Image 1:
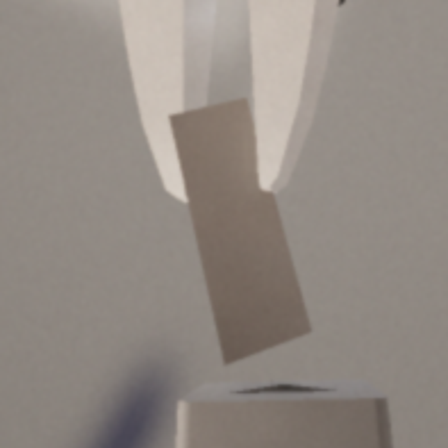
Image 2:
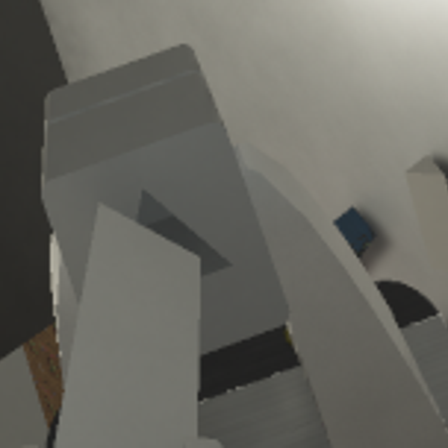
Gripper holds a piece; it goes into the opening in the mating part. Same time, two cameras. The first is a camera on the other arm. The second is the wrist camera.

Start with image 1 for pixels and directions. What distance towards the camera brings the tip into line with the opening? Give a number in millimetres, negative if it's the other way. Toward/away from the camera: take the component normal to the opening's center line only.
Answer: 6.2

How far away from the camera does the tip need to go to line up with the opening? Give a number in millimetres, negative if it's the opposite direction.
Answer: -6.2

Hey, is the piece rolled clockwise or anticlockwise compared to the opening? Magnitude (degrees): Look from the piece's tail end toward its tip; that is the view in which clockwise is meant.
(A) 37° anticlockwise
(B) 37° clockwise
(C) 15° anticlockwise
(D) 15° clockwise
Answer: C

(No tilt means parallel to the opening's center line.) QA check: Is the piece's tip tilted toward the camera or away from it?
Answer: The tip is tilted 8° away from the camera.

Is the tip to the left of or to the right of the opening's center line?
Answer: left

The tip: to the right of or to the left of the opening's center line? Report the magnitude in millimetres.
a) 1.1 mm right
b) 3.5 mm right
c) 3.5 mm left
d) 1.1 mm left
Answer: c

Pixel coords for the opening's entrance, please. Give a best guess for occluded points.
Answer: (283, 389)

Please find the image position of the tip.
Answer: (263, 345)

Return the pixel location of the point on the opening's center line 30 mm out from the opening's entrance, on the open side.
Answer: (277, 208)

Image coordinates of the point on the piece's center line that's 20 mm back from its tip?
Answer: (235, 235)

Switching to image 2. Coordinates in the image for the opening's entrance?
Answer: (165, 253)

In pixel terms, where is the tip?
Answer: (135, 252)

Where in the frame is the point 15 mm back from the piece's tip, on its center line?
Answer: (124, 350)

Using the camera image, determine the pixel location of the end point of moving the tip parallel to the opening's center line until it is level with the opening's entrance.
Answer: (131, 224)

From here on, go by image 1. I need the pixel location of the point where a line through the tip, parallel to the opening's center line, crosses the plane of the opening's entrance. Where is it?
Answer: (264, 386)

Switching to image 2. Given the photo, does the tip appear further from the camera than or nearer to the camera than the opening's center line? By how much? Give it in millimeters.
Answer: 5.4 mm nearer
